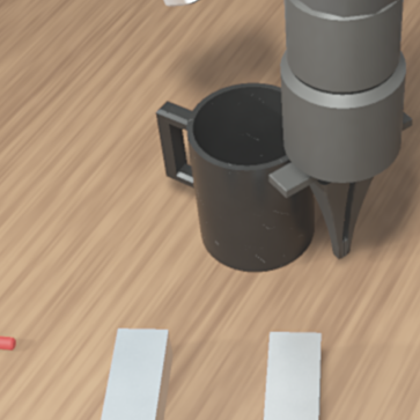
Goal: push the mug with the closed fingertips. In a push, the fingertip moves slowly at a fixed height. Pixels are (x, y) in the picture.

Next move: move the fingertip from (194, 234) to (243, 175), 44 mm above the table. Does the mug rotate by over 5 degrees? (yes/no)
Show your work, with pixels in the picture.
In the picture, it goes mostly up.
The center of mass is at (245, 181). Projected to the push's height, it's at (244, 175).
The push's line passes through the center of mass.
Pushing up, through the center of mass, slides it with almost no turn.
Answer: no
